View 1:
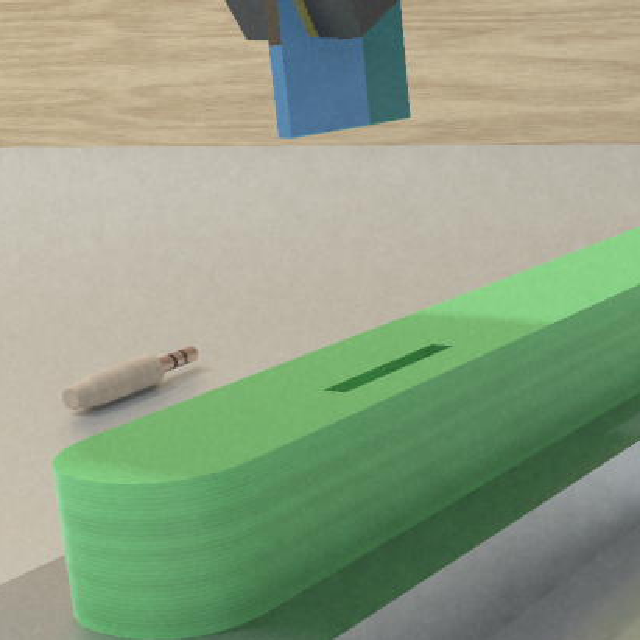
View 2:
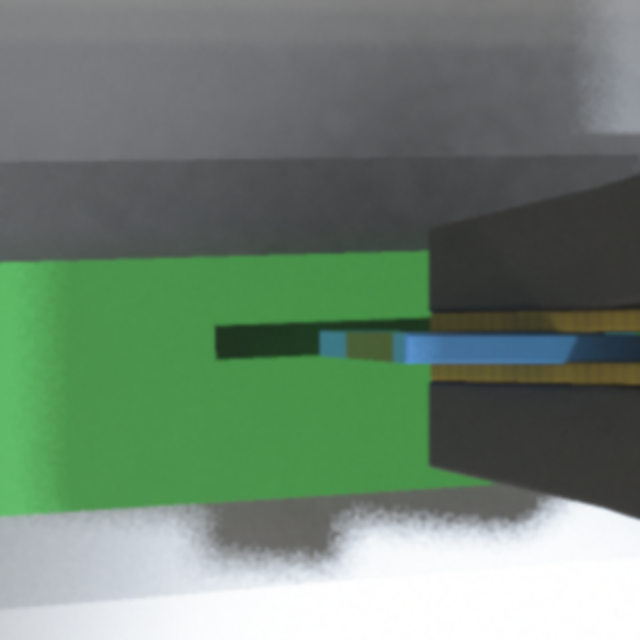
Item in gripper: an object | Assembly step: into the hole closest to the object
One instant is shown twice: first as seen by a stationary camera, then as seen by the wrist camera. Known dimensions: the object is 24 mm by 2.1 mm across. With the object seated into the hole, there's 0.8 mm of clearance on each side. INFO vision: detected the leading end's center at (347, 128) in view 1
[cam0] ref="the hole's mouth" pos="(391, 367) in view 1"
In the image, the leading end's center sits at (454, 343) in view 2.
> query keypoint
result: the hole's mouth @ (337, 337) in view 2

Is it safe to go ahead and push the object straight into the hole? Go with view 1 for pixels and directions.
No. Turn the object 2 degrees counterclockwise, as seen from its tail end. Shift the object 3 mm right and 3 mm farther from the camera. Then guide it straight in.
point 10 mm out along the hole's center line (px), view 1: (385, 295)
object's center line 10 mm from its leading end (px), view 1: (340, 48)
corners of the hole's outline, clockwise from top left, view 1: (322, 390), (432, 344), (453, 346), (345, 392)
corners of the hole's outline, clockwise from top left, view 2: (214, 325), (455, 316), (456, 349), (215, 360)
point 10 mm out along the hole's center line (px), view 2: (357, 337)
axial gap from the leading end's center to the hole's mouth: 33 mm
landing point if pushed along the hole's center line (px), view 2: (374, 344)
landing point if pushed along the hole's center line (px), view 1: (369, 373)
